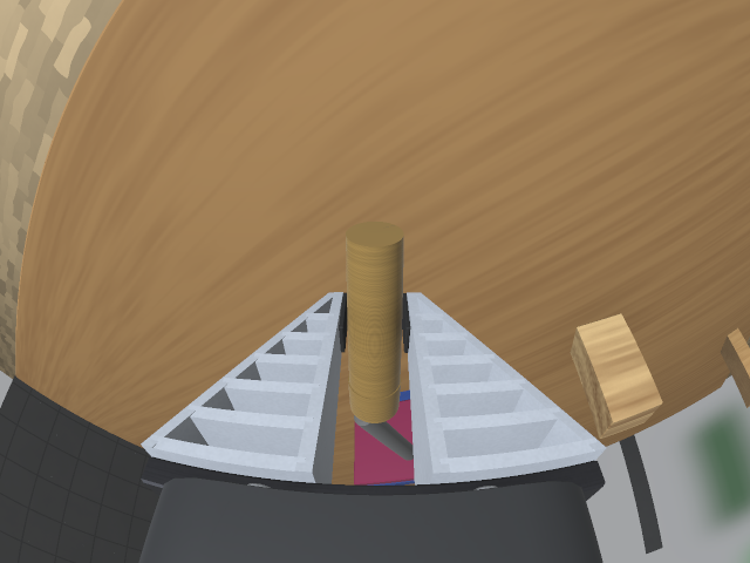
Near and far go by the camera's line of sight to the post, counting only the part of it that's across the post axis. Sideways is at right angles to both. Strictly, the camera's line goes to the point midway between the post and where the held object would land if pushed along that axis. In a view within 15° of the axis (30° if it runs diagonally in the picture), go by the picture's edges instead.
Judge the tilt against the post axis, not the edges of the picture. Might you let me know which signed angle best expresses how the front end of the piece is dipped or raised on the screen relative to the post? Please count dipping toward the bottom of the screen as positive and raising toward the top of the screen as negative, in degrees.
+25°
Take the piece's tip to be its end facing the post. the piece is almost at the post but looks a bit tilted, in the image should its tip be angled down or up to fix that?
its tip should be angled up.
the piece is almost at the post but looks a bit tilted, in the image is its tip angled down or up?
its tip is angled down.
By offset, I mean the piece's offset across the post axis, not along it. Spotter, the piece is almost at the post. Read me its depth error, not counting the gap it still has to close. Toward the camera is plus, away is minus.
+5 mm
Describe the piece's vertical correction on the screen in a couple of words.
Move it down
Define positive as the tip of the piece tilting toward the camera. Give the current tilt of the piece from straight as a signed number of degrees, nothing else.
-7
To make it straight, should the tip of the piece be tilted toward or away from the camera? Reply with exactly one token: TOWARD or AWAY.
TOWARD
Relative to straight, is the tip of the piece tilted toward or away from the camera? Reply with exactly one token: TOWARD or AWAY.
AWAY
